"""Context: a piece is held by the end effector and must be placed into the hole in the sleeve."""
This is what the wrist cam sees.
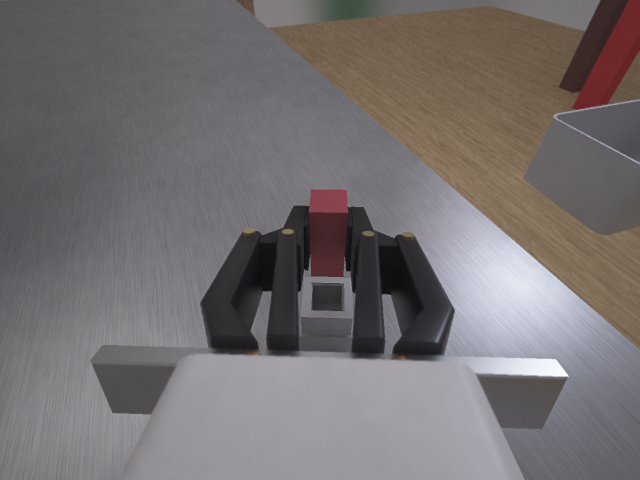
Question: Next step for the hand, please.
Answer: It's lined up and straight, so push it straight in.

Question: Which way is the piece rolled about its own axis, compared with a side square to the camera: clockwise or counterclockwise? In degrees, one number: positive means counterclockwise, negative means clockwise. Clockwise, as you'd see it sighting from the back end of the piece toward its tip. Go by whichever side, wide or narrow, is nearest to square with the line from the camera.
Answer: 0

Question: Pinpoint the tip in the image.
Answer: (327,264)

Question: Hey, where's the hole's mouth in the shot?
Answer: (327,296)

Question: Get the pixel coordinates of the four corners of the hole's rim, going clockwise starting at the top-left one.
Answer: (312,284), (342,284), (342,309), (311,308)

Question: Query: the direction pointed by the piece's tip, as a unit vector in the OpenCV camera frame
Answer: [0.01, 0.71, 0.70]

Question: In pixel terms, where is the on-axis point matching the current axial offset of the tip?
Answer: (327,265)

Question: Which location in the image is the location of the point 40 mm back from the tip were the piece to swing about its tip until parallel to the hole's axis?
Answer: (328,207)

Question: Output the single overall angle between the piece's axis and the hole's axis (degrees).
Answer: 0 degrees
